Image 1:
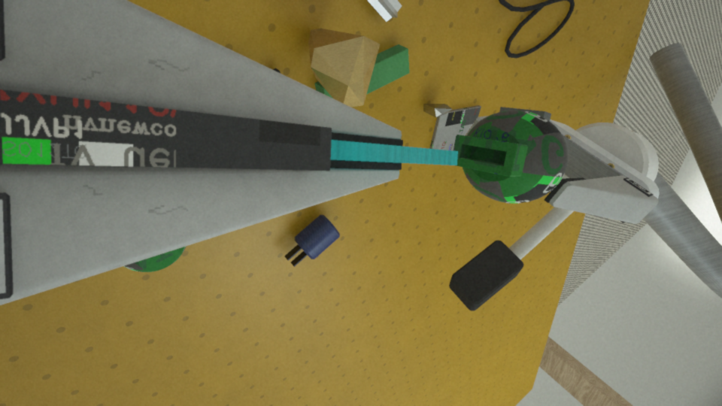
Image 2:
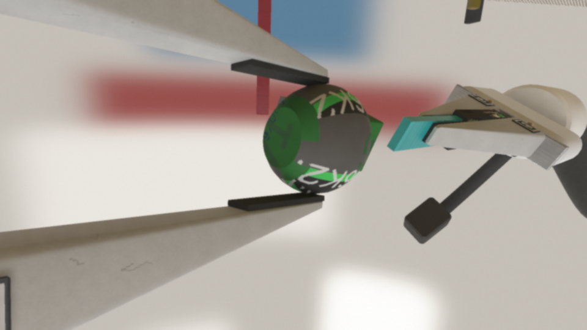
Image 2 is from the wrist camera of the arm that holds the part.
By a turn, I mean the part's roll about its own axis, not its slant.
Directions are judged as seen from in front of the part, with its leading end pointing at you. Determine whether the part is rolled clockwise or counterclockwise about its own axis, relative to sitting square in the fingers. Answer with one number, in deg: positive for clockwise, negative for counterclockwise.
-26
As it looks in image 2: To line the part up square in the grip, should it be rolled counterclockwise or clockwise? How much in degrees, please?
26 deg counterclockwise
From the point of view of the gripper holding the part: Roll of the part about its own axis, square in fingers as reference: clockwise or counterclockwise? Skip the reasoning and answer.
Clockwise
